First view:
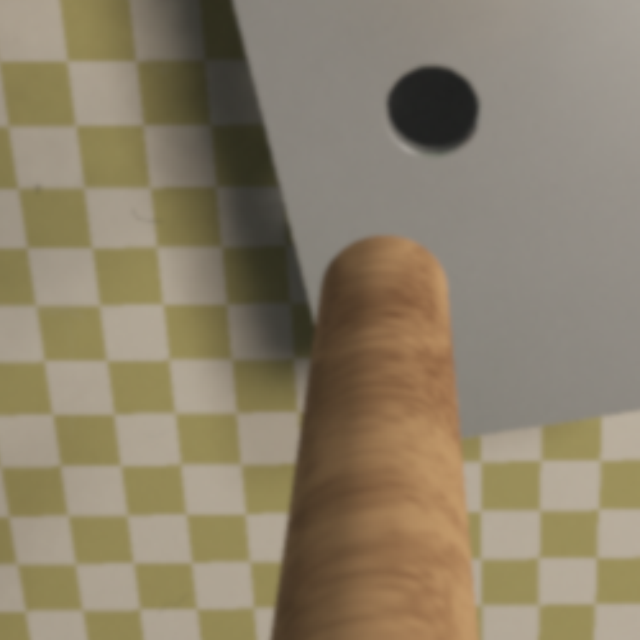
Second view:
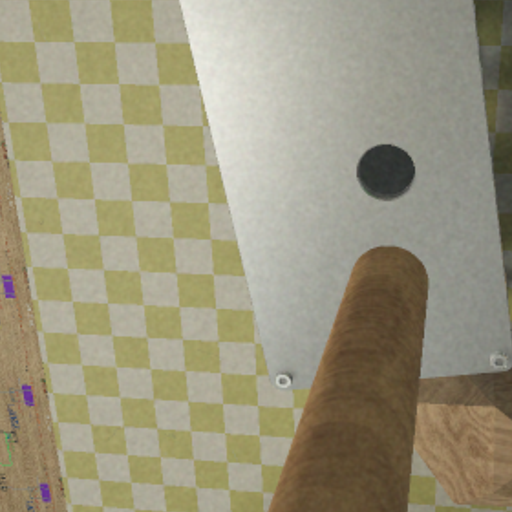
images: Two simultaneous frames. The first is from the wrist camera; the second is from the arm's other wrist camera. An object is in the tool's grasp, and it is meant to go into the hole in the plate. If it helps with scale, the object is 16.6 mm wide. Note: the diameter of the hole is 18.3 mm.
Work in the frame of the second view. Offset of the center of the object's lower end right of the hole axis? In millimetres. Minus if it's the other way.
3.9
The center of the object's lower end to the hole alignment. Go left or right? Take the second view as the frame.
left
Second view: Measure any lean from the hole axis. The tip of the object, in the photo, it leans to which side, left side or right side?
right
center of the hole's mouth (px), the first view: (432, 111)
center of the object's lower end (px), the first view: (384, 292)
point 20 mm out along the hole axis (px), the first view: (428, 147)
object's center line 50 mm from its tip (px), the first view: (376, 570)
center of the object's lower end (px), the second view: (389, 281)
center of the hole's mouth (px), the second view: (386, 172)
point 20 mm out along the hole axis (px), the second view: (383, 193)
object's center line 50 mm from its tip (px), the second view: (354, 443)
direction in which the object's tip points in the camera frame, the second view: [0.16, -0.29, 0.94]
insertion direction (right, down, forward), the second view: [0.10, -0.30, 0.95]
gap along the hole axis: 74.3 mm
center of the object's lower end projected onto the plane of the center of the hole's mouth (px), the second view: (398, 173)
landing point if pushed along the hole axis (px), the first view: (411, 111)
